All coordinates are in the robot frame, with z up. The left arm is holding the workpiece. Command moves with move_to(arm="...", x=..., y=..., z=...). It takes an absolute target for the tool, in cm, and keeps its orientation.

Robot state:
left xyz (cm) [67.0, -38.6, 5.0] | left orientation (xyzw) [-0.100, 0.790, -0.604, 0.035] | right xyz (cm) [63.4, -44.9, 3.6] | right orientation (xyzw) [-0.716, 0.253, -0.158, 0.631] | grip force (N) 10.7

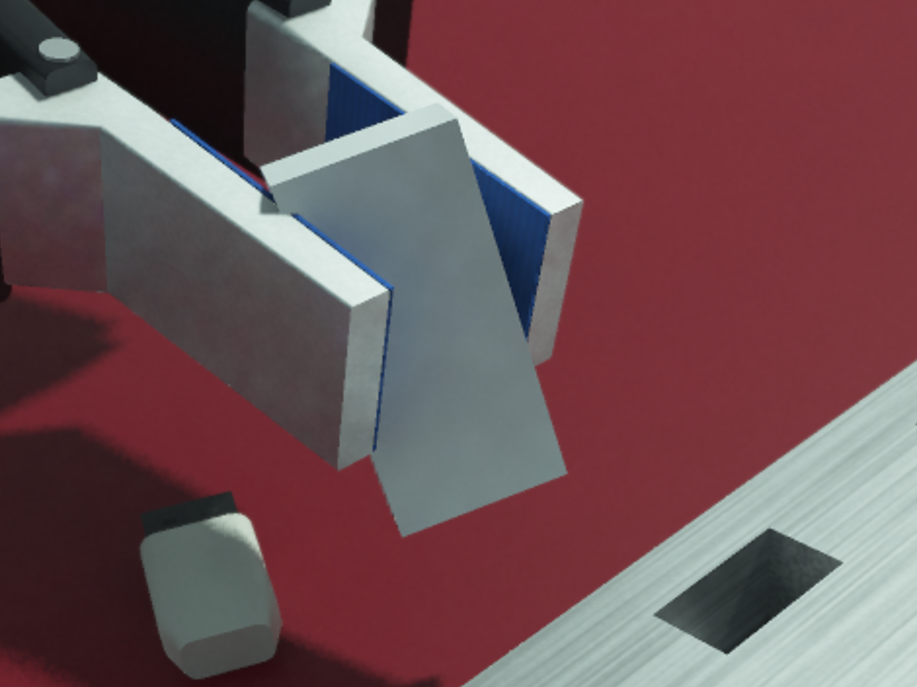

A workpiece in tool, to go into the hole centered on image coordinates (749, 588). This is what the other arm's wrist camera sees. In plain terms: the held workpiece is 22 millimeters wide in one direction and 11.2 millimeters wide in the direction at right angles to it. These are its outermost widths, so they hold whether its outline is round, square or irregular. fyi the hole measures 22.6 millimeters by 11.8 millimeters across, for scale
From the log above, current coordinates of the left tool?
[67.0, -38.6, 5.0]
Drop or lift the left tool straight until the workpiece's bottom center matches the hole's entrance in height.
move_to(arm="left", x=67.0, y=-38.6, z=4.1)
